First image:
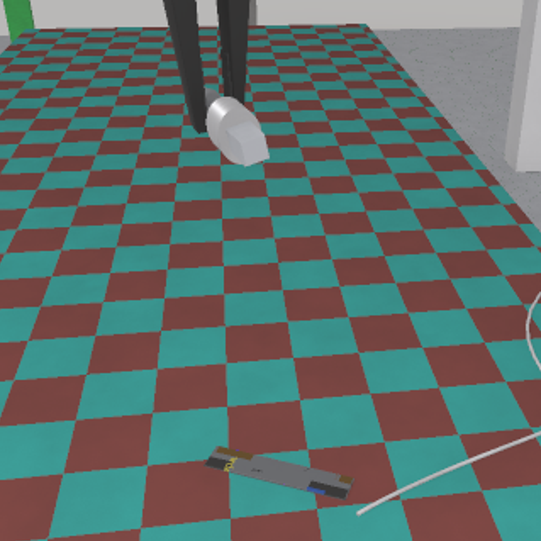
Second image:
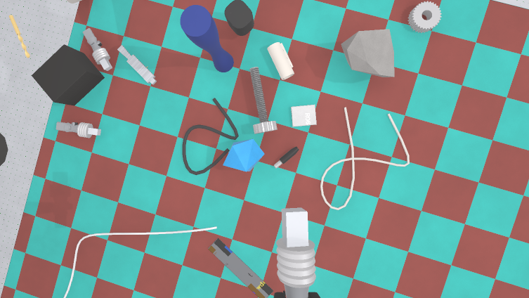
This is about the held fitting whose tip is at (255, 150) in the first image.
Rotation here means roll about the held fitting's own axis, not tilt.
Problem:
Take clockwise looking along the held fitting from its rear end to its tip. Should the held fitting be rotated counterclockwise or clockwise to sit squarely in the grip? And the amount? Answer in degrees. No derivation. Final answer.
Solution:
9° counterclockwise
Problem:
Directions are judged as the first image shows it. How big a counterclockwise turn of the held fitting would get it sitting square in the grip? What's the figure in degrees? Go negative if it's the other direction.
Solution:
-9
